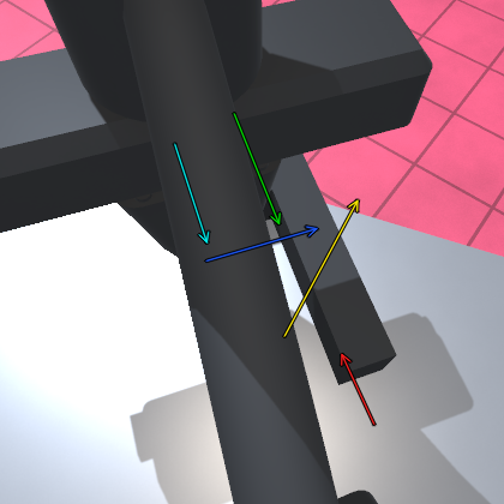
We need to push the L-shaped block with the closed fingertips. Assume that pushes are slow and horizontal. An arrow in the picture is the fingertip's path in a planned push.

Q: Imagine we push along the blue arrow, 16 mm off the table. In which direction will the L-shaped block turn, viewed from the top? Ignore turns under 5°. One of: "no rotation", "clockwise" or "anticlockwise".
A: no rotation
